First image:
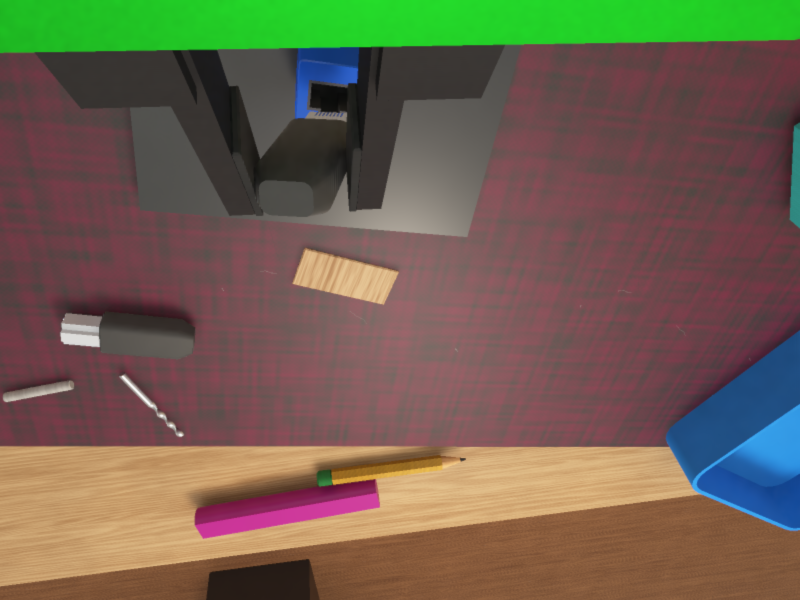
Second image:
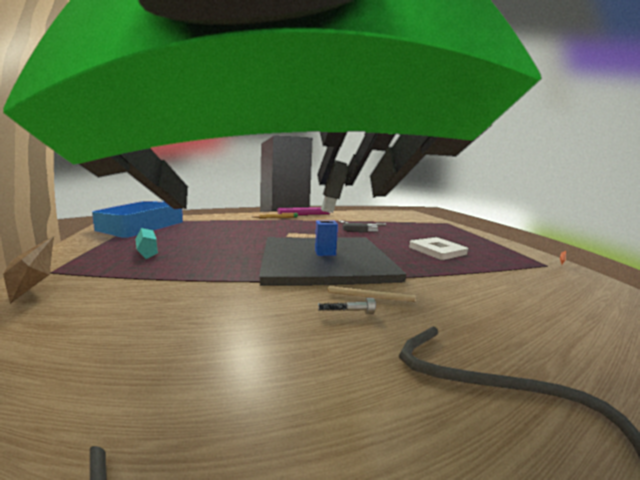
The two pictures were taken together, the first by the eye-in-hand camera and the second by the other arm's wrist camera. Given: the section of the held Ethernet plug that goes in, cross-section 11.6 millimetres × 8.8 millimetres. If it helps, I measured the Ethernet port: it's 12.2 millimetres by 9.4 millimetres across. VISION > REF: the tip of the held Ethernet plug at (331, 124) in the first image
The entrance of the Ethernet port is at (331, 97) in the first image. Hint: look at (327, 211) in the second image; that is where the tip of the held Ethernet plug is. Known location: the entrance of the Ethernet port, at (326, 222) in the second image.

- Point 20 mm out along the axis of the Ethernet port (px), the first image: (334, 125)
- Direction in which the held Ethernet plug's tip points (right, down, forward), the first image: [0.08, -0.54, 0.84]
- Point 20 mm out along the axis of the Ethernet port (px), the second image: (327, 202)
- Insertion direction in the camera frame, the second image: [-0.04, 0.97, 0.26]
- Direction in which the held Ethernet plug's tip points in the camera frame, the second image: [-0.26, 0.92, 0.30]
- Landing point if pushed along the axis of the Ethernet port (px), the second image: (326, 221)
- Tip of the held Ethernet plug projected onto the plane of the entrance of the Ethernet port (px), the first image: (329, 108)

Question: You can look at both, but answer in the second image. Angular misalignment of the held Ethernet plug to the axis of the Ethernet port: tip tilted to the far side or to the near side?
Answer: Far side

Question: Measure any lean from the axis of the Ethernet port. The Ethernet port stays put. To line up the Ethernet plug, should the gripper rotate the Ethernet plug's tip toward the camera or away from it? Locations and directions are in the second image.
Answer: Rotate the tip 2° toward the camera.

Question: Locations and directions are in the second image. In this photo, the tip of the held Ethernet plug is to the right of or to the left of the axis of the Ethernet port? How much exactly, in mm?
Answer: Left, 0.3 mm

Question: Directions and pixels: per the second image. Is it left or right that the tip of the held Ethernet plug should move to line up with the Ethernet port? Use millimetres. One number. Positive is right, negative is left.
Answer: +0.3

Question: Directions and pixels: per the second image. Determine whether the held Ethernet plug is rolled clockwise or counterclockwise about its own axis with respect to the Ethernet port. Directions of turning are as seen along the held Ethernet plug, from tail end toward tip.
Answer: Counterclockwise

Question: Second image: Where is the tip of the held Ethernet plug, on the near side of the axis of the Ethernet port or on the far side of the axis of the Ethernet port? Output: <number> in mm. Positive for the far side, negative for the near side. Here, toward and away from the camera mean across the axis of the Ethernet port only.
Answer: +3.3

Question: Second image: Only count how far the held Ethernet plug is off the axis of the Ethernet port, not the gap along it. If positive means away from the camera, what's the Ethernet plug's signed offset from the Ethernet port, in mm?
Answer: +3.3 mm

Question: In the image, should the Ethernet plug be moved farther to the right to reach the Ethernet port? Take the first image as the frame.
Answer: Yes

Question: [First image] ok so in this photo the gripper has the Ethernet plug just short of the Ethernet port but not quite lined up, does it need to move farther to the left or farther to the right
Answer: farther to the right

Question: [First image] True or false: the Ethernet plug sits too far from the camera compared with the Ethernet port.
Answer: True

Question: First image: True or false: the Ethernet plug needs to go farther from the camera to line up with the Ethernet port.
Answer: False
